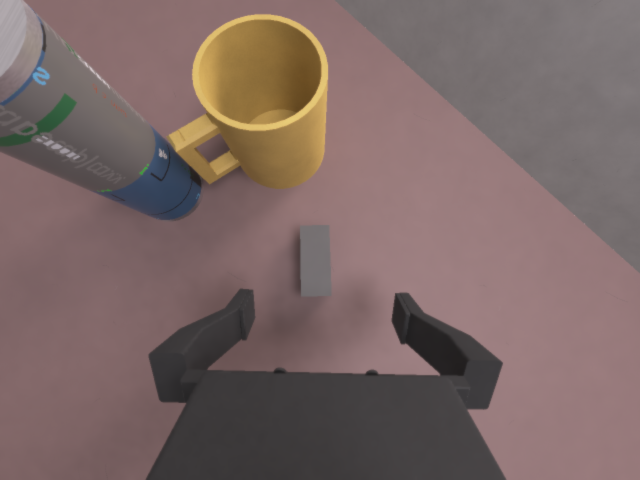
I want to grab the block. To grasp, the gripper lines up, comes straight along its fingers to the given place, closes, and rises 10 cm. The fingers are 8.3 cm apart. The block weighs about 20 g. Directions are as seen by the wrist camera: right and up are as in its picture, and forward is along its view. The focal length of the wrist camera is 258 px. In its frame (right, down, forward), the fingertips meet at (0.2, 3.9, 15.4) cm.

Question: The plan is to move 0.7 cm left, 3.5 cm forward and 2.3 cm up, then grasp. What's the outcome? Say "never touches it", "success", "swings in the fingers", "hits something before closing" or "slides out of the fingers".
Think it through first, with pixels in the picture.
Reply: Open fingertips: (257, 260) and (370, 263)
Their height above the table: 1.6 cm
Way in: clear.
The fingers overlap it by 1.0 cm from their tips.
Width at the pads: 2.1 cm
Once gripped, the pads press on it head-on.
Weight: about 20 g
Center of mass: (315, 261)
The pads can hold that.
Answer: success

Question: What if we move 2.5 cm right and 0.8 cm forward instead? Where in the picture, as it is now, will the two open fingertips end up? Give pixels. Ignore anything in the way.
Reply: (297, 300) and (428, 303)

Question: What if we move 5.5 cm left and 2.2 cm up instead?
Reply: (163, 266) and (301, 270)
